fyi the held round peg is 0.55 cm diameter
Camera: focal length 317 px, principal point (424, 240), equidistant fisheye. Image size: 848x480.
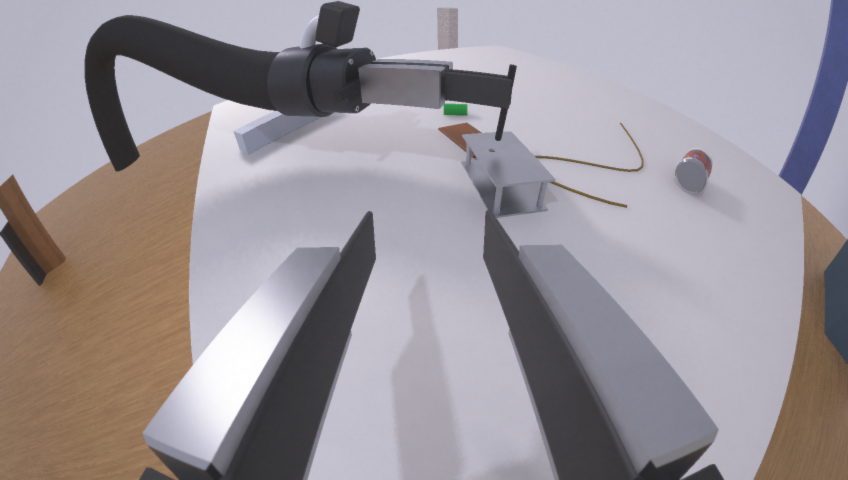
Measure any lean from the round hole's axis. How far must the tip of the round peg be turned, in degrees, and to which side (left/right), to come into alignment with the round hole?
6 degrees, right
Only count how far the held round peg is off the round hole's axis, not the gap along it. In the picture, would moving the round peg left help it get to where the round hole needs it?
Yes
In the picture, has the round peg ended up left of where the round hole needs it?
No
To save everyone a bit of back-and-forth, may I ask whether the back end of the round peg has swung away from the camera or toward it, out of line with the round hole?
Toward
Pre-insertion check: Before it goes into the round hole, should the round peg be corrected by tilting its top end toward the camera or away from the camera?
Its top end should be tilted 4° away from the camera.
